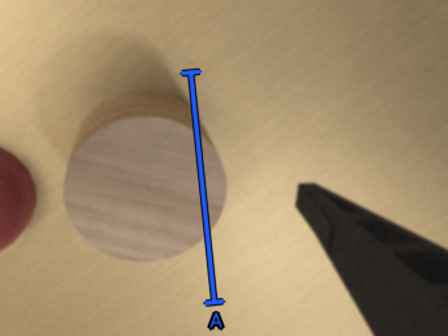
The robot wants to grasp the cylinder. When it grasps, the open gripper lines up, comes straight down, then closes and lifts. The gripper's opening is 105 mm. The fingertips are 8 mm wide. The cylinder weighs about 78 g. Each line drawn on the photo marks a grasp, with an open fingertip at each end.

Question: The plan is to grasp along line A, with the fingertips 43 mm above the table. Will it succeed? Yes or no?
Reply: No
